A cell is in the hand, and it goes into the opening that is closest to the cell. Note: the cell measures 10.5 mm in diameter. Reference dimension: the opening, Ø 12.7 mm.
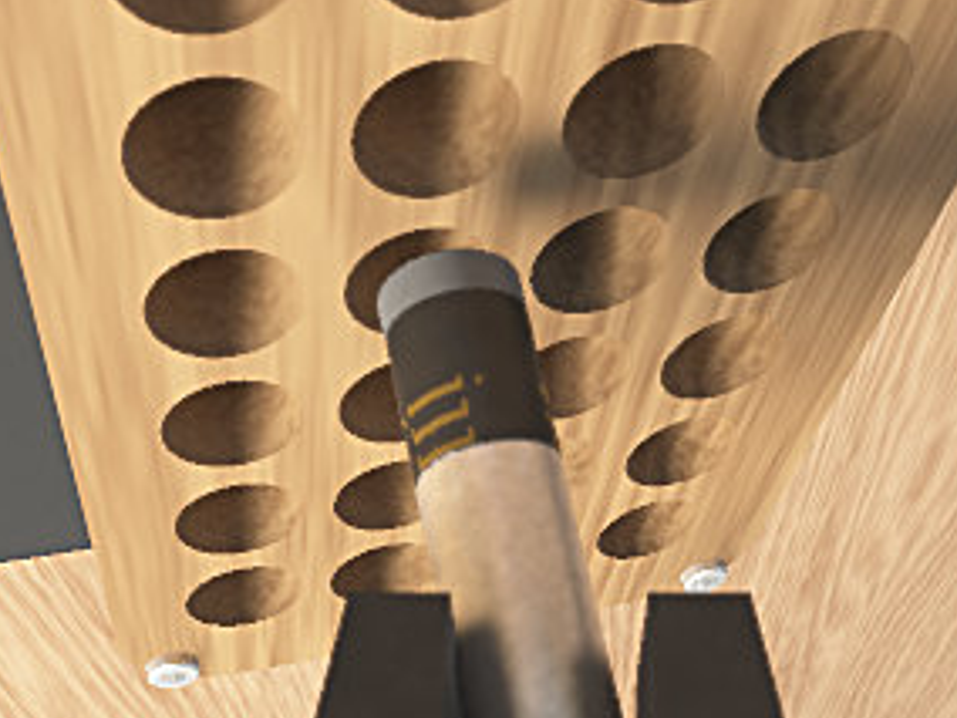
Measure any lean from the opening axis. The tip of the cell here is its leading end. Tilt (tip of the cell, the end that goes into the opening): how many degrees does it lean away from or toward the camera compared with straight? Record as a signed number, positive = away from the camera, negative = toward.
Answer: -5°
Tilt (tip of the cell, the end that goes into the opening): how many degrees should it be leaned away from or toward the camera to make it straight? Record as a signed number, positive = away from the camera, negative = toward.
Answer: 5°
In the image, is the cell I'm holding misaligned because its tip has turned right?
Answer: Yes
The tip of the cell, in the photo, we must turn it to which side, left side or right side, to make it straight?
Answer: left
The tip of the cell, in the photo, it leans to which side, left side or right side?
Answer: right
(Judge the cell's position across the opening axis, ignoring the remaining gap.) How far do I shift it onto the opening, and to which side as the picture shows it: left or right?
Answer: 2.7 mm to the right
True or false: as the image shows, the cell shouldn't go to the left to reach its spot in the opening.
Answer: True
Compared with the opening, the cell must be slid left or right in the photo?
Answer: Right
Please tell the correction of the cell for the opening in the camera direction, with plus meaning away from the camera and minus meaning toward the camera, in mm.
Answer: -4.3 mm
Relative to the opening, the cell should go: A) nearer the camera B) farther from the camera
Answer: A
